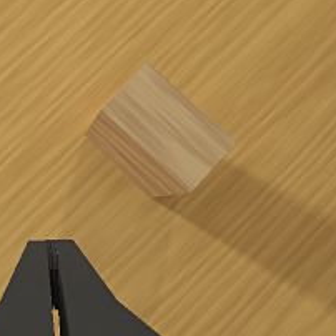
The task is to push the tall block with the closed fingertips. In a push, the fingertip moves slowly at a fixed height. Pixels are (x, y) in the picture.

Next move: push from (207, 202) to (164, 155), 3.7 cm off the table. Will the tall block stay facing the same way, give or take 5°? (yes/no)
yes
